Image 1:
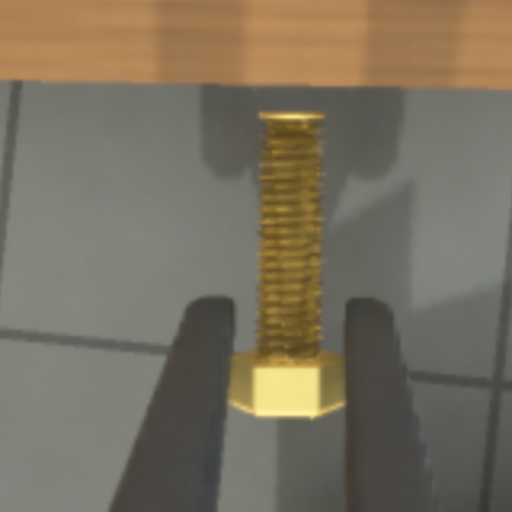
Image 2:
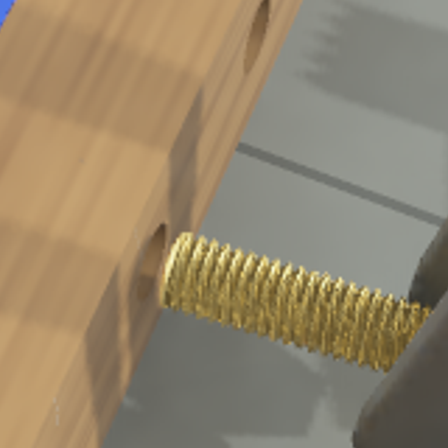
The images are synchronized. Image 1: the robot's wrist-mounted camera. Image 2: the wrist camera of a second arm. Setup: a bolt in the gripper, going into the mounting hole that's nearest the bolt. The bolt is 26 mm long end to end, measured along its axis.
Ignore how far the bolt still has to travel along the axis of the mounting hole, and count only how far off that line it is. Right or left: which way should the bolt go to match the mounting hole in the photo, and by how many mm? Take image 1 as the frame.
Right, 2.4 mm
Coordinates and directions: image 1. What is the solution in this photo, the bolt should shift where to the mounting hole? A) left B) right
B
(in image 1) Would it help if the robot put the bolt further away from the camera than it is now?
Yes
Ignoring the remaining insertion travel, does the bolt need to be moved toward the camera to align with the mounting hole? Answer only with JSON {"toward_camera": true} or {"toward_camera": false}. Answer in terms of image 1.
{"toward_camera": false}
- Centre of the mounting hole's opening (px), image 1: (320, 84)
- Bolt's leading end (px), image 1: (292, 112)
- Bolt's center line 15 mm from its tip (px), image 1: (289, 284)
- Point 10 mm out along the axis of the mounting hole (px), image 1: (318, 195)
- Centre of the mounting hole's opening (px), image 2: (152, 263)
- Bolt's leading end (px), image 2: (171, 269)
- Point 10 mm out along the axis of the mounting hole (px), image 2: (277, 301)
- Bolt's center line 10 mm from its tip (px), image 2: (301, 308)
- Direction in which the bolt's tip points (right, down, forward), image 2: [-0.94, -0.30, 0.19]
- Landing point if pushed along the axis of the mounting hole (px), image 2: (140, 259)
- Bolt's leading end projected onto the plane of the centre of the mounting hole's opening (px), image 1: (292, 84)
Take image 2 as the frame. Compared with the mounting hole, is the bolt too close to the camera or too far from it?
Too close
